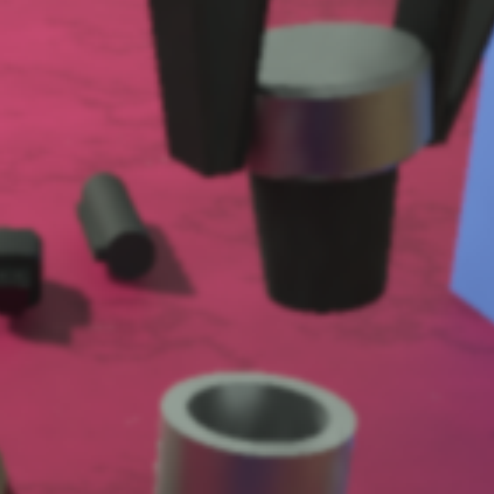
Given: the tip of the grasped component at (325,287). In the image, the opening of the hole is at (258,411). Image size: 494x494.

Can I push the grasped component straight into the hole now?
No. Swing the grasped component's top 7° right and 6° away from the camera, pivoting on its bottom. Shift the grasped component 6.1 mm left and 5.1 mm towards the camera. Then push it straight in.

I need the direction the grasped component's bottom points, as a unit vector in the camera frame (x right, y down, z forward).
[0.09, 0.88, 0.47]

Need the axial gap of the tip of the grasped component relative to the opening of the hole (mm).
14.3

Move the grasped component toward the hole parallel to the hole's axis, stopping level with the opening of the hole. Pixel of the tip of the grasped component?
(312,400)
